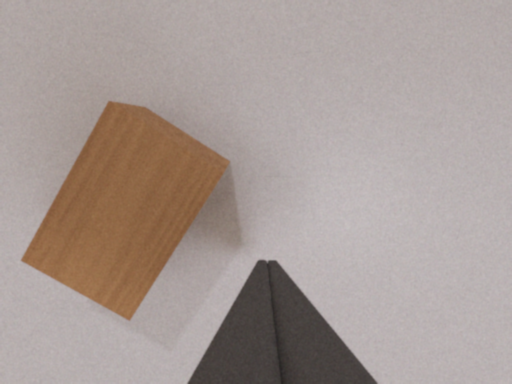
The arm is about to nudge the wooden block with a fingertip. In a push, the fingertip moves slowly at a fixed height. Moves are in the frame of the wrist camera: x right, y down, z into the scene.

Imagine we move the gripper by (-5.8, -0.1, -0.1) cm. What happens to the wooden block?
It slides, and turns clockwise by about 30° (seen from above).

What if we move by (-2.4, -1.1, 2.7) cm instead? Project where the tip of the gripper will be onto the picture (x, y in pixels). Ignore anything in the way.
(215, 241)
